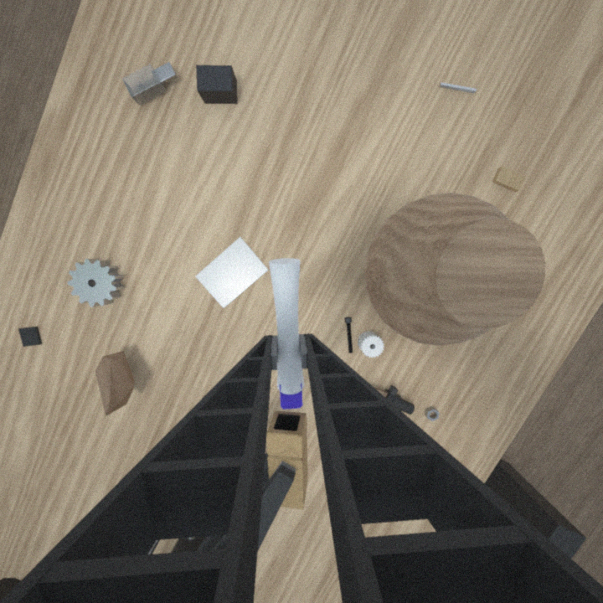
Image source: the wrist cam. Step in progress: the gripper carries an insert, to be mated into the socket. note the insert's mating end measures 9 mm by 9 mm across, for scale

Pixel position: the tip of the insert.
[291, 402]
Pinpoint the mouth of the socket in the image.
[287, 422]
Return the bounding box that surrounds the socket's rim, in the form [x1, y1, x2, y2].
[272, 413, 300, 431]
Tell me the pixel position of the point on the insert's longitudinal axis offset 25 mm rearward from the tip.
[289, 350]
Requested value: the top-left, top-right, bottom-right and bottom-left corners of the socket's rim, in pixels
[278, 413], [300, 415], [297, 431], [272, 429]
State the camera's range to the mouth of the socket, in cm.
12.1 cm
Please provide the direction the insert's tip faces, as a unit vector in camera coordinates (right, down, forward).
[0.03, 0.95, 0.30]
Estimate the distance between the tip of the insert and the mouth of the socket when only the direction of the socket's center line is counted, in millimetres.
3.5
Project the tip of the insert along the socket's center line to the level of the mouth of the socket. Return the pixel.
[291, 410]
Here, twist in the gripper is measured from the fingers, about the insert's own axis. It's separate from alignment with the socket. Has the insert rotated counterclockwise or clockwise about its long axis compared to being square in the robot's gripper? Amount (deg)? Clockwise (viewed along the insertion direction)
0°
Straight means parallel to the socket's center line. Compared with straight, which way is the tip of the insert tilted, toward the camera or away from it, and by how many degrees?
Away from the camera, 3°
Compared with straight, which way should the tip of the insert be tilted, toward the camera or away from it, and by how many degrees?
Toward the camera, 3°
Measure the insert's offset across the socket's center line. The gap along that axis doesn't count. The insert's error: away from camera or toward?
Away from the camera.
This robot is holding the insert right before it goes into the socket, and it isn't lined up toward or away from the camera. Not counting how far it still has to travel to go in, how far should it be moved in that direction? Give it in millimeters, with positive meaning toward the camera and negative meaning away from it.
+7.5 mm
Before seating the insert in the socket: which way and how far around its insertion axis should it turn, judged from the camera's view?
clockwise 12°
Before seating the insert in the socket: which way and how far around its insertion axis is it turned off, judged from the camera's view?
counterclockwise 12°
